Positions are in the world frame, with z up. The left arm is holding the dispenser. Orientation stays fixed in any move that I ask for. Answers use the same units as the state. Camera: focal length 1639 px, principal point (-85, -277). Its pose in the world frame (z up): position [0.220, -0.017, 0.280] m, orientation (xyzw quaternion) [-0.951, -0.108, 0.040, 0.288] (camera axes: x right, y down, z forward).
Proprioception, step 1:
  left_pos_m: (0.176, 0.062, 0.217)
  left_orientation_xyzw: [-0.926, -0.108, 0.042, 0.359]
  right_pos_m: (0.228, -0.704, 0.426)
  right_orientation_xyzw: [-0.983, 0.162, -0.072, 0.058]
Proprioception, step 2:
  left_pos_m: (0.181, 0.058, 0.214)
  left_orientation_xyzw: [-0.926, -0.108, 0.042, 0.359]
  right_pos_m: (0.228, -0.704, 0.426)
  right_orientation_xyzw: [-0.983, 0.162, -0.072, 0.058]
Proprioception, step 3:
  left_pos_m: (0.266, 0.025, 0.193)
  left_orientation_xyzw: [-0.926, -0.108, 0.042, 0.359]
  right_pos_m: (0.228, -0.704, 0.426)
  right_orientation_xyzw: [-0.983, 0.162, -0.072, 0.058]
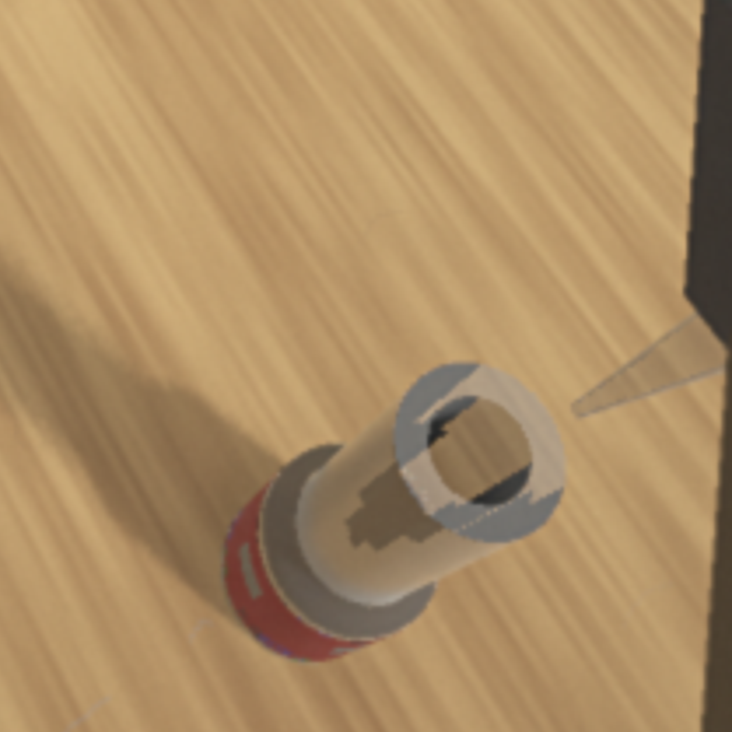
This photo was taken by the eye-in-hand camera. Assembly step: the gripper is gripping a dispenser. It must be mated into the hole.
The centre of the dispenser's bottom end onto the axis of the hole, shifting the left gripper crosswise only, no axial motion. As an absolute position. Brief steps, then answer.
Now at (0.266, 0.025, 0.193)
Move by (-0.001, 0.001, 0.000)
x: 0.266 - 0.001 = 0.265
y: 0.025 + 0.001 = 0.026
z: 0.193 + 0.000 = 0.193
=> (0.265, 0.026, 0.193)
